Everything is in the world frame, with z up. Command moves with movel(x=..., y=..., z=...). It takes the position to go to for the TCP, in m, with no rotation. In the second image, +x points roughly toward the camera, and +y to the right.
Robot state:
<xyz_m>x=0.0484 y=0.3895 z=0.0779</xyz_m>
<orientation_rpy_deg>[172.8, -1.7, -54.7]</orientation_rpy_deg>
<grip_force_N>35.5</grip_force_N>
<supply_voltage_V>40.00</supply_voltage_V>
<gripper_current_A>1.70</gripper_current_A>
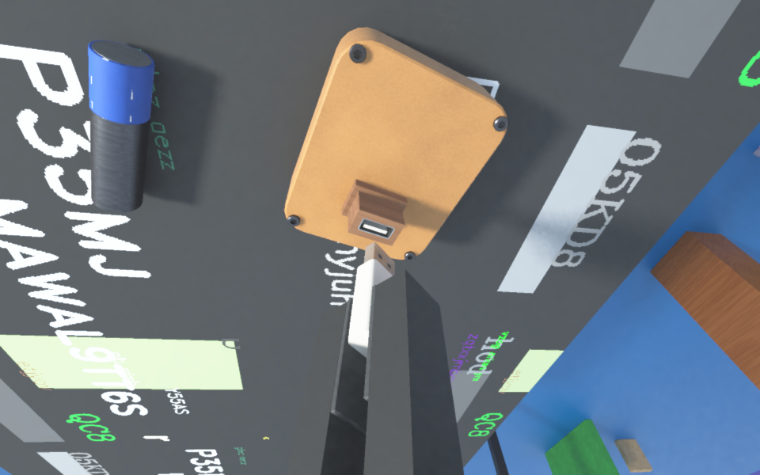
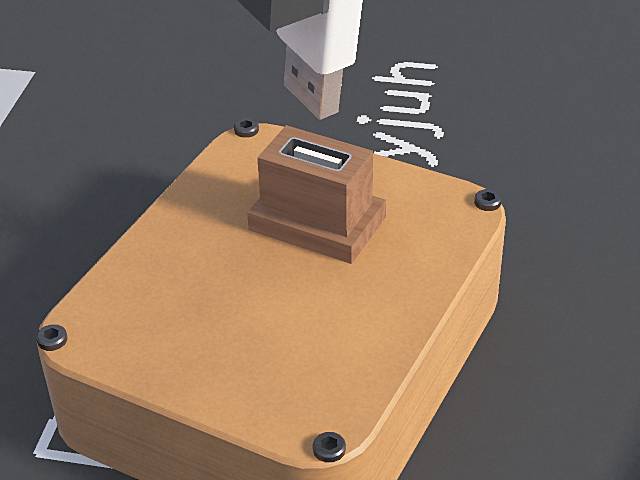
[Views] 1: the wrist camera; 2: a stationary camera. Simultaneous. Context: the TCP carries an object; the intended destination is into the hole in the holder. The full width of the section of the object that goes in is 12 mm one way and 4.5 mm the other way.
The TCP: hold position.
movel(x=0.0484, y=0.3895, z=0.0779)

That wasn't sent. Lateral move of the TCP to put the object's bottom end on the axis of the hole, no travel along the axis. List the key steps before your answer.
Now at x=0.0484 y=0.3895 z=0.0779
Move by x=0.0048 y=0.0006 z=0.0000
x: 0.0484 + 0.0048 = 0.0532
y: 0.3895 + 0.0006 = 0.3901
z: 0.0779 + 0.0000 = 0.0779
=> movel(x=0.0532, y=0.3901, z=0.0779)

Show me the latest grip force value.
35.5 N
